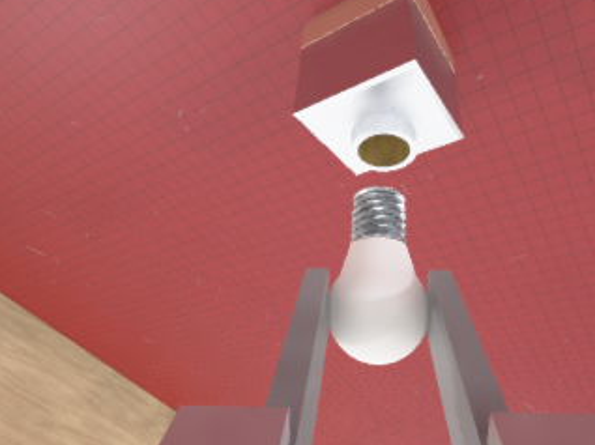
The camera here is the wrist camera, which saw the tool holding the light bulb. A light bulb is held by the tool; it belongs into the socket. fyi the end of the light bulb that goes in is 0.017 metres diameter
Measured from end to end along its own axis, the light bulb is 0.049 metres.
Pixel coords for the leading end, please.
(378, 197)
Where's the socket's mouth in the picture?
(383, 151)
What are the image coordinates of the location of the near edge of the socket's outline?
(383, 133)
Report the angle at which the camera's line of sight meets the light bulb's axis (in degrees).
63°
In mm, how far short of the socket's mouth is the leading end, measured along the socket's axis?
17.9 mm
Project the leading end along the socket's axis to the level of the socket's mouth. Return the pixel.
(378, 153)
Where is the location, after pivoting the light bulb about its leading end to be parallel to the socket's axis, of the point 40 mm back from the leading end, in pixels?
(380, 323)
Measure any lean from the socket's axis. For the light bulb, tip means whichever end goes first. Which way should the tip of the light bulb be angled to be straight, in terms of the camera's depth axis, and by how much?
Away from the camera, 6°
